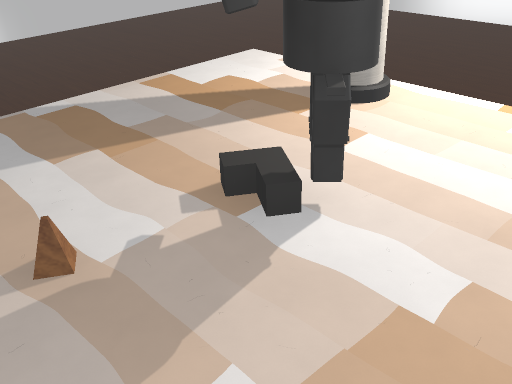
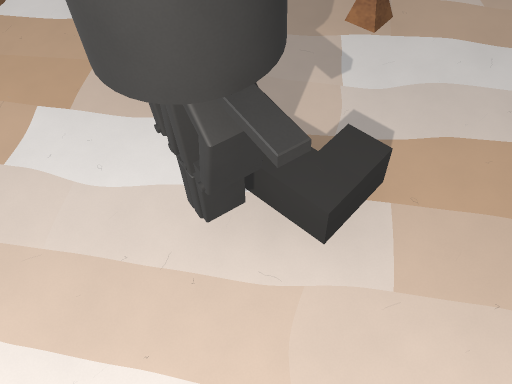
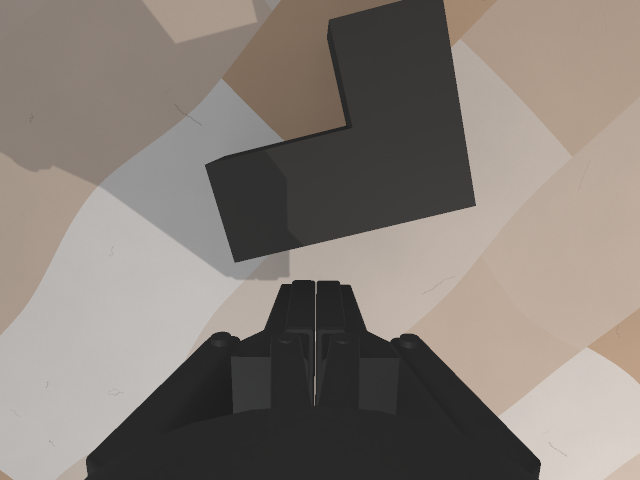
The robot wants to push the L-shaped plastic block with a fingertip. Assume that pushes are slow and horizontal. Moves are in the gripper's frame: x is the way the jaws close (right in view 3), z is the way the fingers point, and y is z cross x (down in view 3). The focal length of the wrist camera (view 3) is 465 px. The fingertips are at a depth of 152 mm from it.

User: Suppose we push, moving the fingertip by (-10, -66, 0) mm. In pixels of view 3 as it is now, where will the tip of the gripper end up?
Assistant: (283, 109)

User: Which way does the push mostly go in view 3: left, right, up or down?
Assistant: up

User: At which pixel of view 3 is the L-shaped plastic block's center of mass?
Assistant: (352, 148)

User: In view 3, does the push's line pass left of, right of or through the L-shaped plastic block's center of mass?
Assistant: Left of it

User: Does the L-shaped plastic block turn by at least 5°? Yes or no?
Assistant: Yes
